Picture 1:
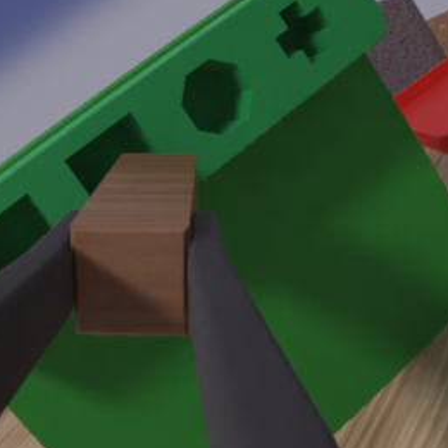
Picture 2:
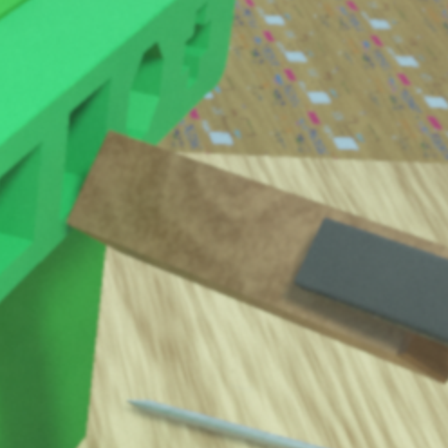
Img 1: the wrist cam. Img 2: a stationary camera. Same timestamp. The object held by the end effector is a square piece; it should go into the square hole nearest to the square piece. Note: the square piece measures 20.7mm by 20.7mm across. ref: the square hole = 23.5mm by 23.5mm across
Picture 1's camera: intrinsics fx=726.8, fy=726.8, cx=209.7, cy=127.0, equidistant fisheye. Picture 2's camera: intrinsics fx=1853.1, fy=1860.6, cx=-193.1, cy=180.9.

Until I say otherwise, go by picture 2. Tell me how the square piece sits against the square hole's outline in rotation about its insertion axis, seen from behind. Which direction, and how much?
Clockwise, 35 degrees

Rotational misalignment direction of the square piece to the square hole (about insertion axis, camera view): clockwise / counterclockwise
clockwise

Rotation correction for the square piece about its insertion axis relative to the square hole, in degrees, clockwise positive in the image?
-35

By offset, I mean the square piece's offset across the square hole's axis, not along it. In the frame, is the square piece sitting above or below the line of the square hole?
Below

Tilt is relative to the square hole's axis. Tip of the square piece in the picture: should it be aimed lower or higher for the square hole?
lower

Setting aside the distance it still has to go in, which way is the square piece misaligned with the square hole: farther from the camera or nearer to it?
Farther

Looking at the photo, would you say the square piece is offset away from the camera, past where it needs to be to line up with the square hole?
Yes

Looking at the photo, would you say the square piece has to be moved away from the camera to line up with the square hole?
No

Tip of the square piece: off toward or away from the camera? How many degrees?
Away, 21°
